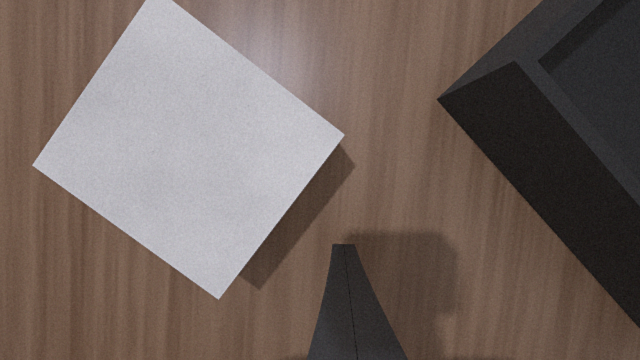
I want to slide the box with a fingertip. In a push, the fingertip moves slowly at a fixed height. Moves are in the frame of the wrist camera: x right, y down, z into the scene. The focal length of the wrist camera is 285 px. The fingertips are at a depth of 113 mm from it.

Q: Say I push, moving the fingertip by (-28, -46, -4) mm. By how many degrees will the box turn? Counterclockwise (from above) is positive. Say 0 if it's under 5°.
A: 24

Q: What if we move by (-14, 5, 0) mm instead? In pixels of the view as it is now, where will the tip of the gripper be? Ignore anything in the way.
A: (307, 264)

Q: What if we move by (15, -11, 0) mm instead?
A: (380, 221)
